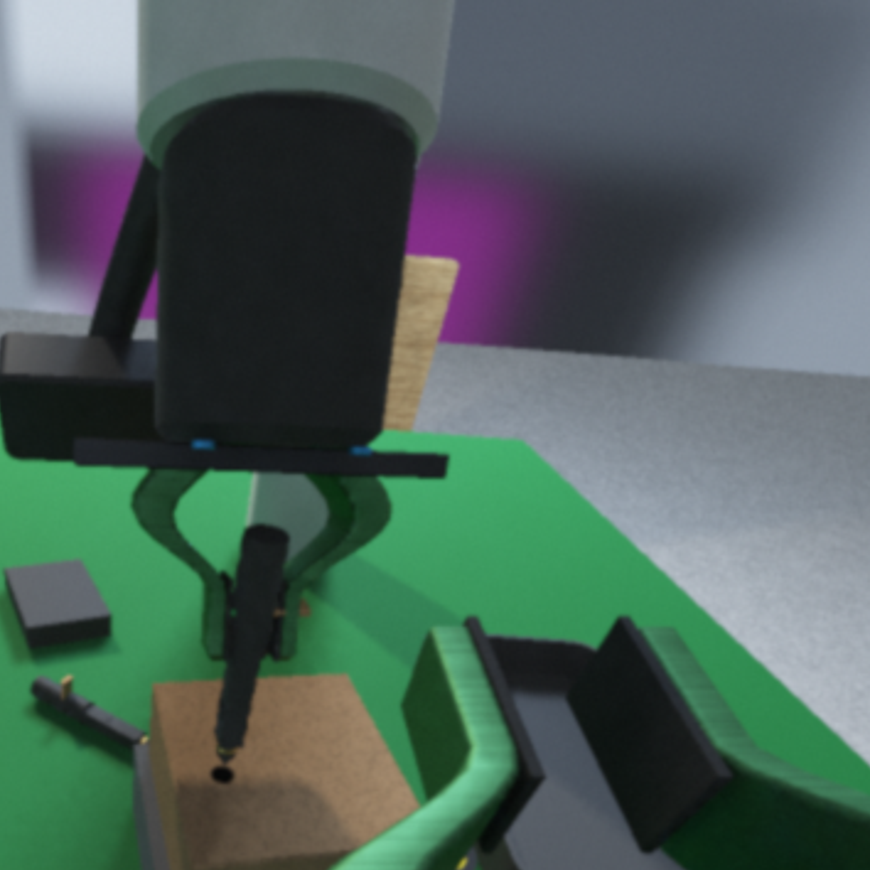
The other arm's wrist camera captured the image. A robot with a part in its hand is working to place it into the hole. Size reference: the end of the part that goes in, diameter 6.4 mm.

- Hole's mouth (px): (222, 774)
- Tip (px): (224, 761)
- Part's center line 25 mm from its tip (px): (236, 696)
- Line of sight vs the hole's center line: 44.3°
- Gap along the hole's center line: 6.1 mm
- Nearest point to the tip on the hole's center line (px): (224, 760)
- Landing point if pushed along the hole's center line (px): (222, 774)
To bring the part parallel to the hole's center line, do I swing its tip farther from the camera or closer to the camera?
Farther
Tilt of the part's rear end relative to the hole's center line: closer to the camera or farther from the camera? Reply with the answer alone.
Farther
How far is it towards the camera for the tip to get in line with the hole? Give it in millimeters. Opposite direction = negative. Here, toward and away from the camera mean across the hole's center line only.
-0.1
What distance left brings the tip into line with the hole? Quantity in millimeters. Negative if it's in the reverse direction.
0.0
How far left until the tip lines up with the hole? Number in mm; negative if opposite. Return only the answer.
0.0
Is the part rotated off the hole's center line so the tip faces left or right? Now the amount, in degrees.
1.1° left
